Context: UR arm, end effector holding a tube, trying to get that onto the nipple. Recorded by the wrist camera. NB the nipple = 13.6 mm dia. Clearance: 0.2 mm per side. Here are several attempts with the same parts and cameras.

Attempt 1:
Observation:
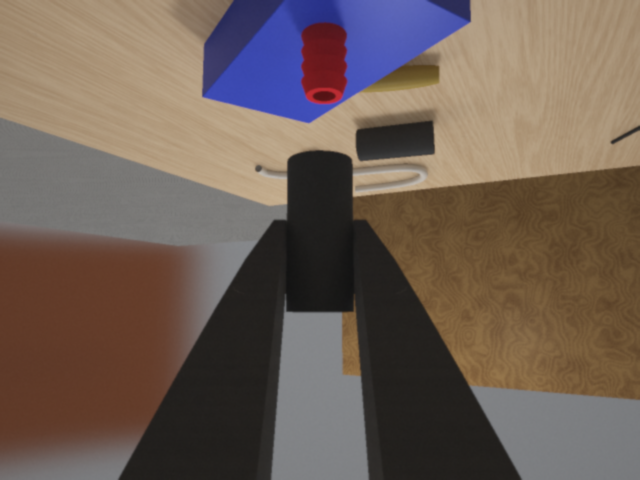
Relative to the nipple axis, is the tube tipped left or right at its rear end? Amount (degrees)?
0 deg
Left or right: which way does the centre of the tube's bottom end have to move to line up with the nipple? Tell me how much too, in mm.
Right, 1.2 mm
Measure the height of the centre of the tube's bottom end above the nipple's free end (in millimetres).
18.5 mm

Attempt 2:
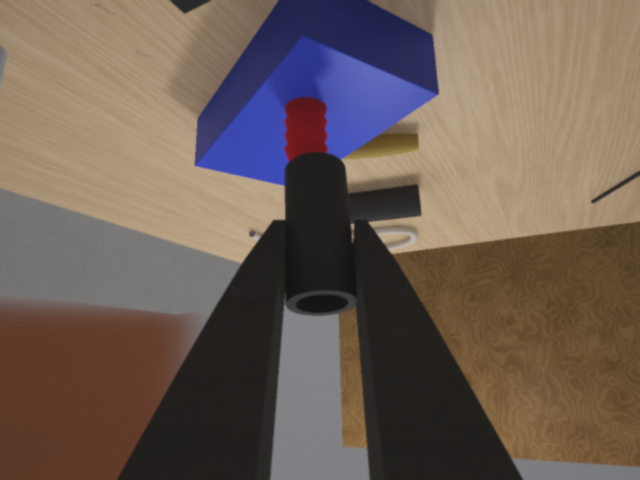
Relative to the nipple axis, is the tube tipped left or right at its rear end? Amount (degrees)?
Right, 1 deg
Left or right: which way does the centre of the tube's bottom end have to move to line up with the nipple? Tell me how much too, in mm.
Left, 2.7 mm
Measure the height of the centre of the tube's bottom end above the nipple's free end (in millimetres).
3.0 mm

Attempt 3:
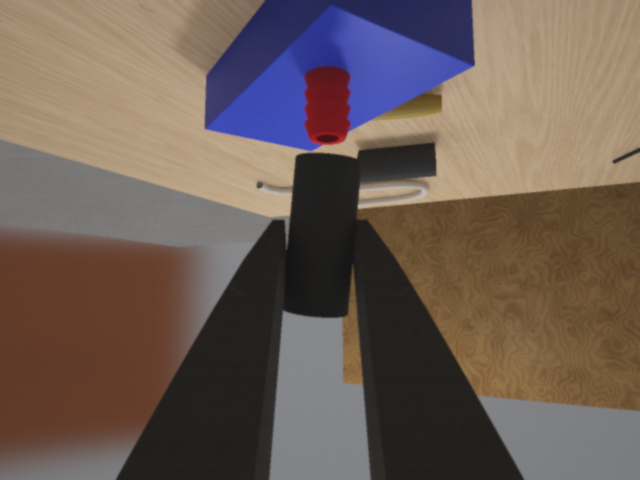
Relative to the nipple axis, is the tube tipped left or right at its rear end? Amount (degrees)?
Left, 5 deg
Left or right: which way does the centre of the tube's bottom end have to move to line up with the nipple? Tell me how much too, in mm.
Left, 0.3 mm
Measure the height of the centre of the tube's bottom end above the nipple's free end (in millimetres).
6.8 mm

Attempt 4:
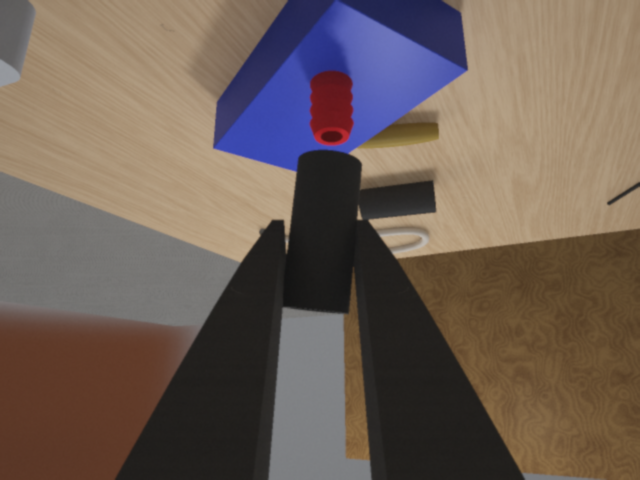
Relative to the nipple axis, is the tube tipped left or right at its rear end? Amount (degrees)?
Left, 6 deg
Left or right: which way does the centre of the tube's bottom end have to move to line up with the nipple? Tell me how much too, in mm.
Right, 0.5 mm
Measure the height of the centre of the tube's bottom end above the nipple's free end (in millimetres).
9.6 mm

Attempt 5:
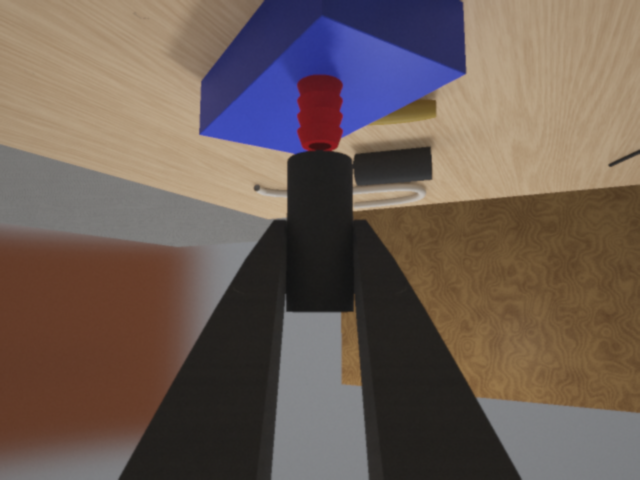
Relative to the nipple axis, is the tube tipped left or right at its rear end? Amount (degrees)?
0 deg
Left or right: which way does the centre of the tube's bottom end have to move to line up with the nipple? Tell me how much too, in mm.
0.0 mm
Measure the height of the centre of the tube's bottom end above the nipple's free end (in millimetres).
4.2 mm

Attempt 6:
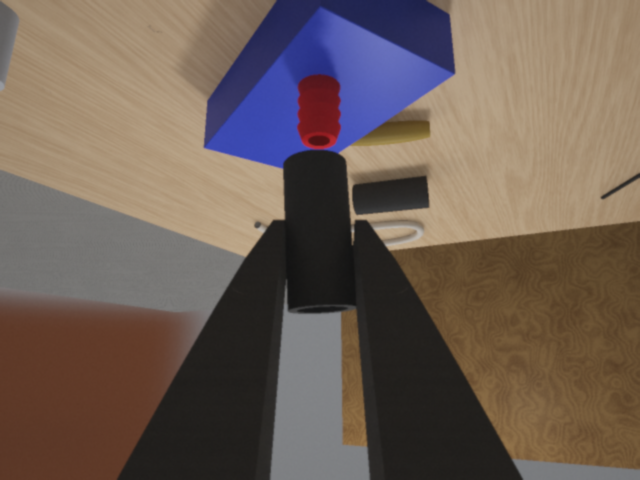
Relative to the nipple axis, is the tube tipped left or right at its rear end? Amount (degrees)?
Right, 3 deg
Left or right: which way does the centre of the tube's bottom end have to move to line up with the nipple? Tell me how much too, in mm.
Right, 1.3 mm
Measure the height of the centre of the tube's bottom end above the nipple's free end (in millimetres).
8.2 mm
